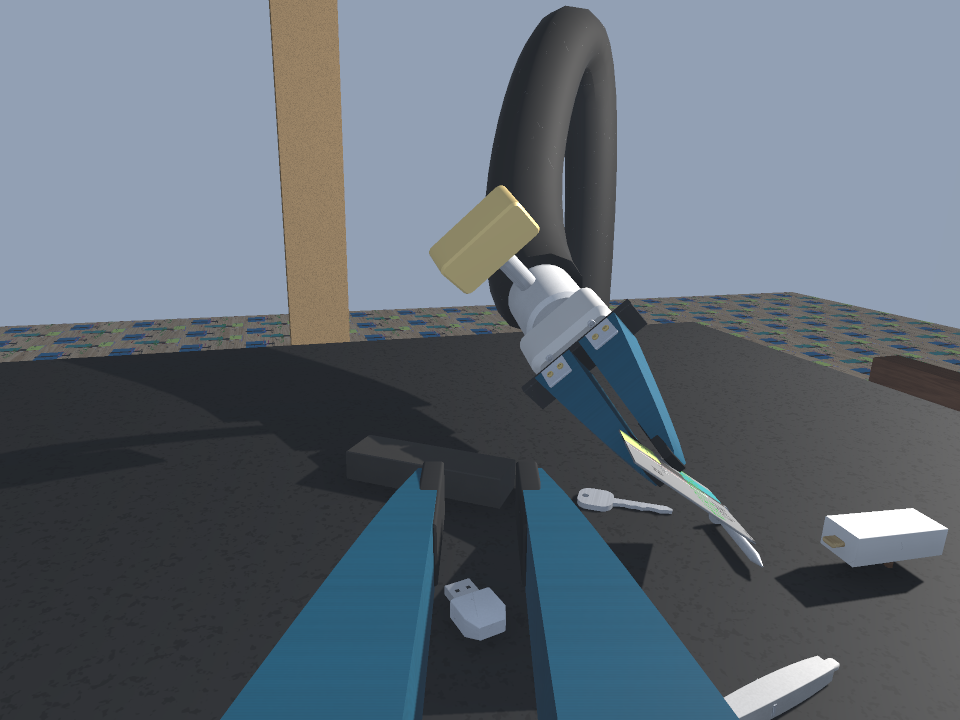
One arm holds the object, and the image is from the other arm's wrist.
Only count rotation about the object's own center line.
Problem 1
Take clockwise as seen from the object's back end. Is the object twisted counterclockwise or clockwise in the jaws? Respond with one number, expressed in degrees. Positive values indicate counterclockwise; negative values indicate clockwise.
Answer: -16
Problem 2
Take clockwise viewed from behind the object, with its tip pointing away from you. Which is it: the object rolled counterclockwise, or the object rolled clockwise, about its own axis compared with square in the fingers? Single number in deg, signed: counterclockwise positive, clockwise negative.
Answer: -16
